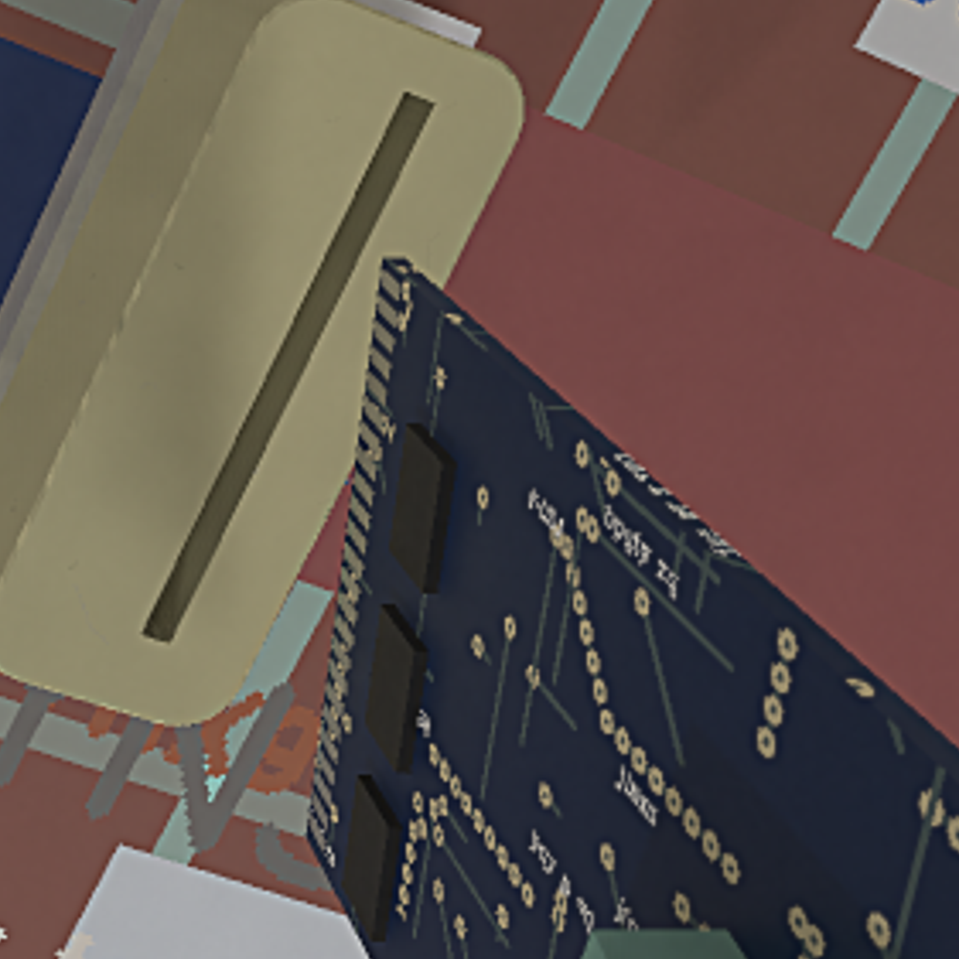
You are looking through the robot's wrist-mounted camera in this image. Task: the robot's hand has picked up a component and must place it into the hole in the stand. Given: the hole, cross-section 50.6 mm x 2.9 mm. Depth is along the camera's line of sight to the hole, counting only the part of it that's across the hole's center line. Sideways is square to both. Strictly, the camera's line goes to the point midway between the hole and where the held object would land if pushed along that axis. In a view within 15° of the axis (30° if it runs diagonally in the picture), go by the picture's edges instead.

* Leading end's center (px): (351, 561)
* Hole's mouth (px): (282, 378)
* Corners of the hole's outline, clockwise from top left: (404, 91), (435, 103), (169, 644), (140, 634)
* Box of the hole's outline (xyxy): [140, 91, 435, 644]
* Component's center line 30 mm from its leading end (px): (530, 809)
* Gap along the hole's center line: 15.0 mm
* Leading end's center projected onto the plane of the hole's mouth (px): (269, 477)

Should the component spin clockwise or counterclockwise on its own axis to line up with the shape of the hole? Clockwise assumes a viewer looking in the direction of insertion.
Clockwise

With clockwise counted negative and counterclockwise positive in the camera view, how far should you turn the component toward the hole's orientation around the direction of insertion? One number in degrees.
-21°

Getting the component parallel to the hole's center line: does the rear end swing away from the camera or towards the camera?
Away

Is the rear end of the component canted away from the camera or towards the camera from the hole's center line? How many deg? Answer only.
Towards, 3 deg

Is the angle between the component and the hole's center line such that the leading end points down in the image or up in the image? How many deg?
Up, 5 deg

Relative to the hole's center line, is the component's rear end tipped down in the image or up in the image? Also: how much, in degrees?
Down, 5 deg

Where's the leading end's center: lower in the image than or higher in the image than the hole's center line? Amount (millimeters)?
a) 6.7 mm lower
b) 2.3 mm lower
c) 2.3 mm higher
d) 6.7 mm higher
a

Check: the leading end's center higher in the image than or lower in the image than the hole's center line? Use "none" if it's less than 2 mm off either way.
Lower
